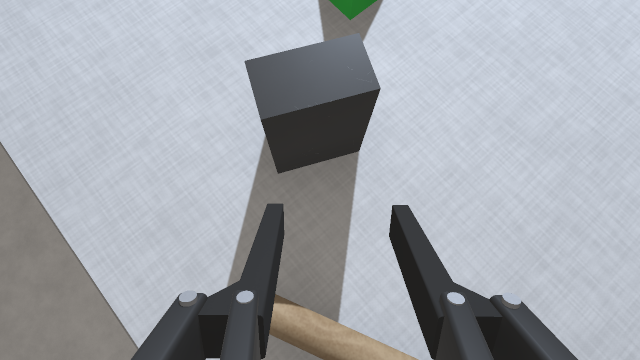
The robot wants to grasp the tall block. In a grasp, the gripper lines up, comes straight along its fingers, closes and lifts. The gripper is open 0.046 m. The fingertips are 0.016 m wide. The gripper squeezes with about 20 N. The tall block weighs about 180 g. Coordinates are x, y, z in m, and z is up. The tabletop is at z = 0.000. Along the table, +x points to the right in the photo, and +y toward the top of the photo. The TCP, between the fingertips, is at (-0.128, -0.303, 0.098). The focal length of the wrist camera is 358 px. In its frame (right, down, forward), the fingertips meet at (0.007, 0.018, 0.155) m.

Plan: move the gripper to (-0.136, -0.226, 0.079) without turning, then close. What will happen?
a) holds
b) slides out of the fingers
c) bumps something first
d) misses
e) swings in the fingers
c

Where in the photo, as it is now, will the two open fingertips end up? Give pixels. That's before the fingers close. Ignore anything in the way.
(276, 84) and (360, 85)

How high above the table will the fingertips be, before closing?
0.079 m

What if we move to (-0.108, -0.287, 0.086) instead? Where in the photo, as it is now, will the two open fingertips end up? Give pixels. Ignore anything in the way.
(328, 189) and (424, 190)

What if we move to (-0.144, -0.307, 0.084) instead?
(251, 233) and (351, 234)

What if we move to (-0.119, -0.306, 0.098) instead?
(303, 226) and (410, 227)

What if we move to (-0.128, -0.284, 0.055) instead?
(290, 199) and (372, 200)

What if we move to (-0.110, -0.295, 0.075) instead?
(324, 211) and (417, 212)

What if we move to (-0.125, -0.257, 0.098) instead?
(292, 121) and (390, 122)

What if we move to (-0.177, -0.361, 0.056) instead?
(187, 351) and (280, 351)
